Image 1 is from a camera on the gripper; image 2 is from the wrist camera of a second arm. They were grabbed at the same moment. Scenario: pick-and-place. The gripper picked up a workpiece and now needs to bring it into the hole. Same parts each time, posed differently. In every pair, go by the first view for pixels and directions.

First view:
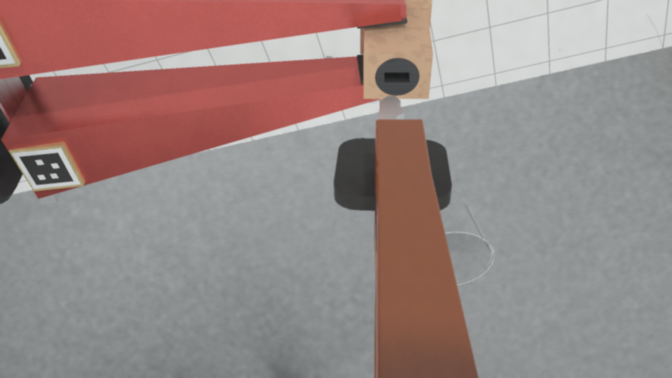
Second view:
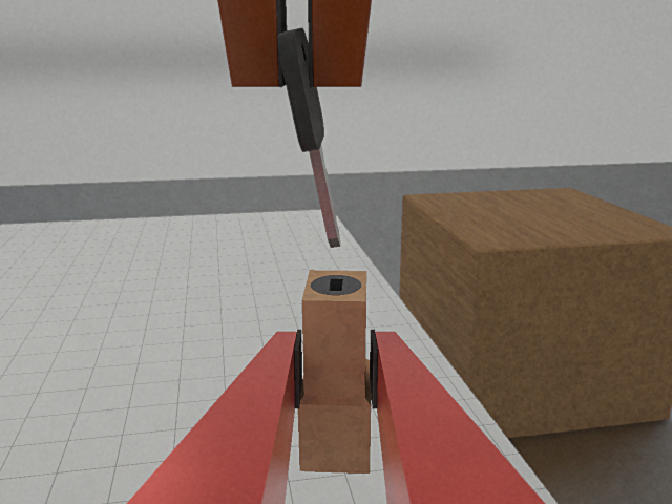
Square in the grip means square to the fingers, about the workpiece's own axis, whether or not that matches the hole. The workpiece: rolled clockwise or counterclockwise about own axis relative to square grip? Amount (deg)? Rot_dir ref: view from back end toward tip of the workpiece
0 degrees
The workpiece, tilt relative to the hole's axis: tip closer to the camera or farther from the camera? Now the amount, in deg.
Farther, 11 degrees
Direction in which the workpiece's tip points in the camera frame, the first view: [0.08, -0.55, 0.83]
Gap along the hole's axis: 10.6 mm

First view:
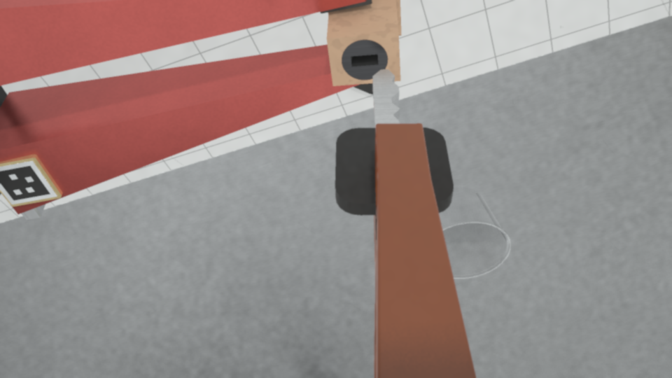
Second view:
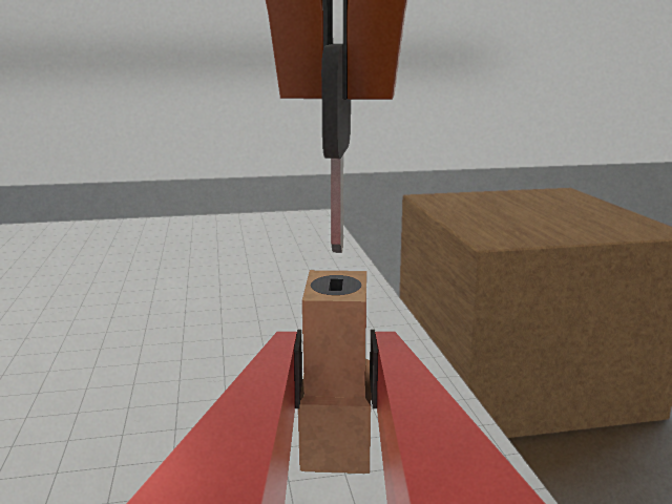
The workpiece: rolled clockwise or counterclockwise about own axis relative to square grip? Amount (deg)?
0 degrees
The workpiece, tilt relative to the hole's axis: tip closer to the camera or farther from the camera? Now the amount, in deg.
0 degrees
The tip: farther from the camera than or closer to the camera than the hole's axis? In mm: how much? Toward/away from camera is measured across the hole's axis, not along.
0.0 mm
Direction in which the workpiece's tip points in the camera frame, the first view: [0.02, -0.70, 0.72]
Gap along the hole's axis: 6.7 mm

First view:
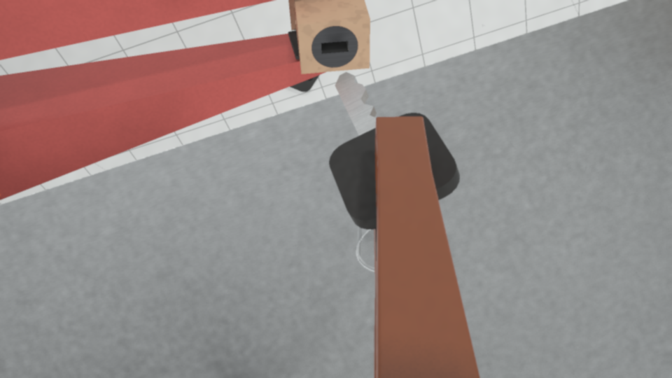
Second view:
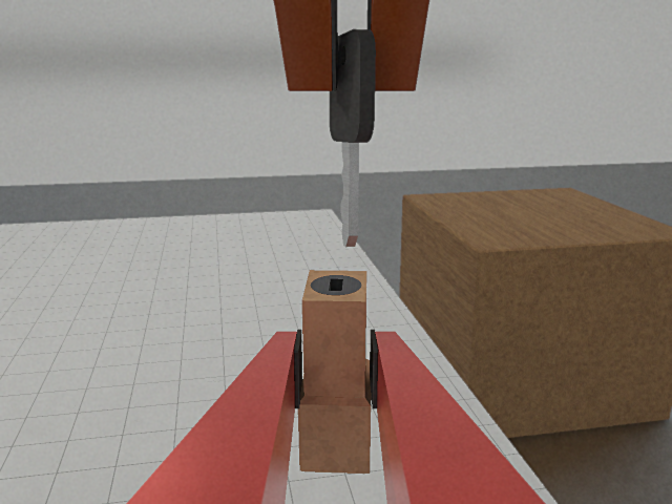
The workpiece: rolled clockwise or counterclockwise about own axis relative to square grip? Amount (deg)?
Counterclockwise, 20 degrees
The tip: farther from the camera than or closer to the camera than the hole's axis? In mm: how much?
Farther, 3.3 mm
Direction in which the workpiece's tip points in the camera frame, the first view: [-0.26, -0.67, 0.70]
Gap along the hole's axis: 9.5 mm
